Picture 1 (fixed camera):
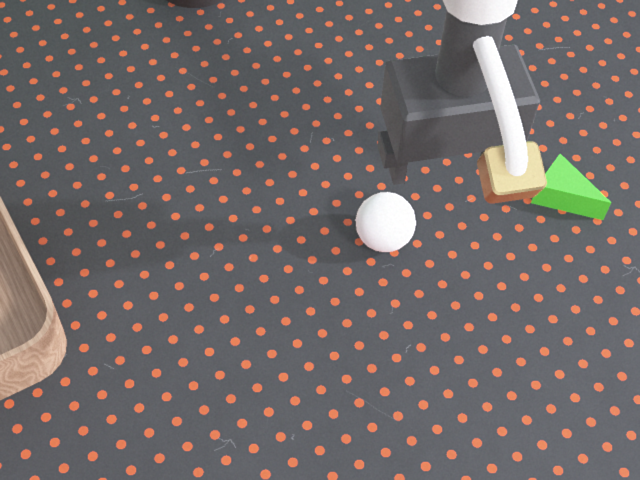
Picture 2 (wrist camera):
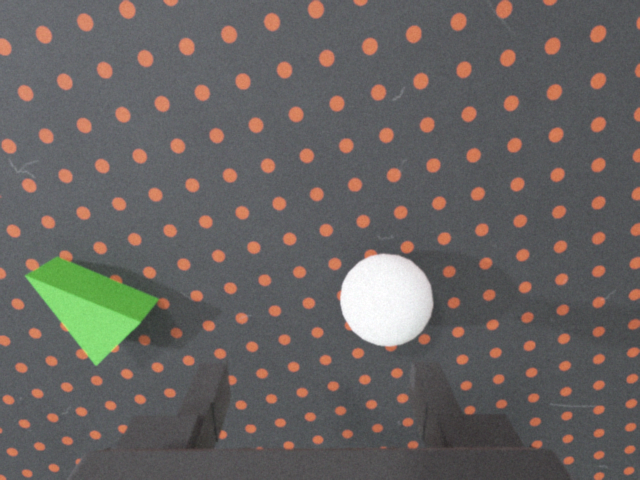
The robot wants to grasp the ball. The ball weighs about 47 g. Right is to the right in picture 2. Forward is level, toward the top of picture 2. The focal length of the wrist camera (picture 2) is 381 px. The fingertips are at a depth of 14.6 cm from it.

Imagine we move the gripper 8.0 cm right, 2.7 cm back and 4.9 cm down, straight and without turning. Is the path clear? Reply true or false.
true

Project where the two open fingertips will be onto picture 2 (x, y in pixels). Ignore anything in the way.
(405, 356) and (535, 356)

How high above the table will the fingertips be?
5.8 cm
